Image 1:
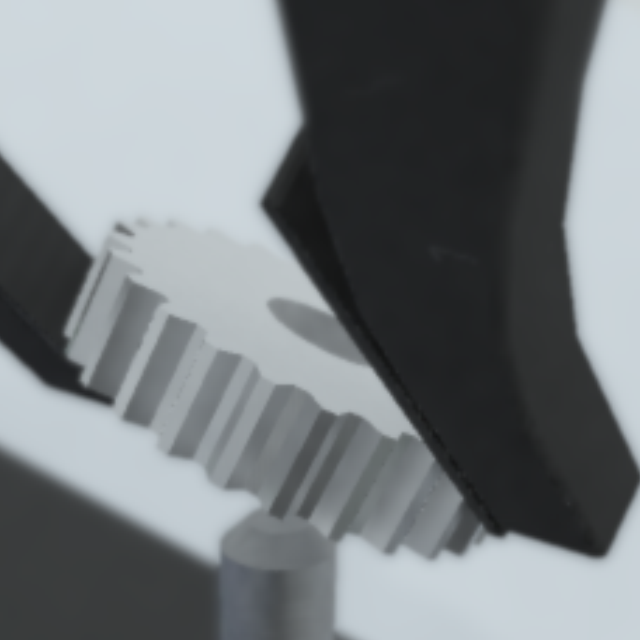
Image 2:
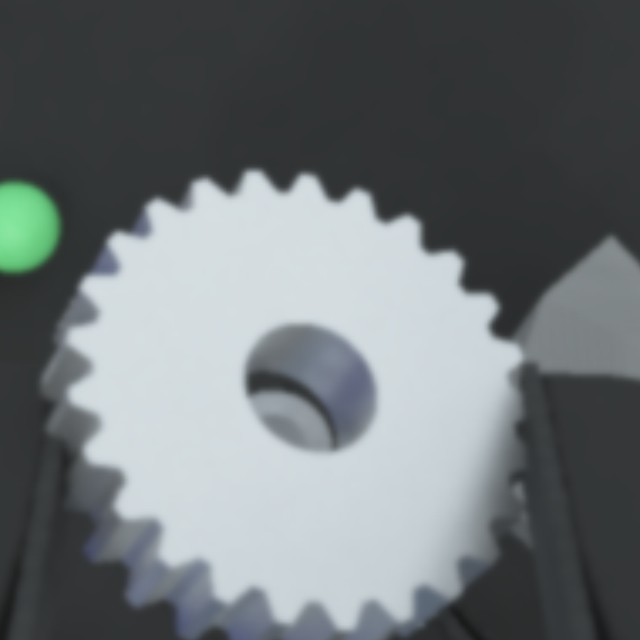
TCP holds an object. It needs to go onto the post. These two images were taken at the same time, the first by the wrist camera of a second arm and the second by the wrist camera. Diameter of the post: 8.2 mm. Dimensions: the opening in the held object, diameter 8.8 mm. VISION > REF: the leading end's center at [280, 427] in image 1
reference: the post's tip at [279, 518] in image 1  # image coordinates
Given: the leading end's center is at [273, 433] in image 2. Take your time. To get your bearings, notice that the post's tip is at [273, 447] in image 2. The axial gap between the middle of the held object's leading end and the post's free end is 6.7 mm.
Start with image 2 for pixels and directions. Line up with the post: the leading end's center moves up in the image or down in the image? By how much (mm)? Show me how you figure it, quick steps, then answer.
Leading end at [273, 433], post at [273, 447]
Gap along the axis ≈ 6.7 mm
Pushed straight on, it lands at [272, 446]
Its miss has a component of 1.4 px up in the image
Scale that way ≈ 14.74 px/mm
Offset = 1.4 / 14.74 = 0.1 mm
Final answer: down, 0.1 mm
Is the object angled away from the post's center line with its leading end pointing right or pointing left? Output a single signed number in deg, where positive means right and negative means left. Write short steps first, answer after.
Leading end at [273, 433]
10 mm back along its center line: [327, 366]
If it were straight, that would be at [274, 410]
The difference has a component of 53.2 px right
At about 16.69 px/mm, that's 53.2 / 16.69 = 3.2 mm
Its rear end leans asin(3.2 / 10) = 19° that way, so its leading end points left
Final answer: -19
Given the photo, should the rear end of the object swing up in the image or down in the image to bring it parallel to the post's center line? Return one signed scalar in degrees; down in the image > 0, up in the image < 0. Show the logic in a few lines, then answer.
Leading end at [273, 433]
10 mm back along its center line: [327, 366]
If it were straight, that would be at [274, 410]
The difference has a component of 46.2 px up in the image
At about 16.56 px/mm, that's 46.2 / 16.56 = 2.8 mm
Its rear end leans asin(2.8 / 10) = 16° that way, so its leading end points down in the image
Final answer: 16
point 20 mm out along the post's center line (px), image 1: [283, 227]
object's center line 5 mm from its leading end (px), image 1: [314, 361]
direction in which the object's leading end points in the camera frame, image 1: [-0.43, 0.80, 0.42]
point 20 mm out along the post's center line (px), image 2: [276, 403]
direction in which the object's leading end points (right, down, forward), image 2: [-0.35, 0.49, 0.80]
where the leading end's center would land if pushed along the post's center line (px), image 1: [279, 517]
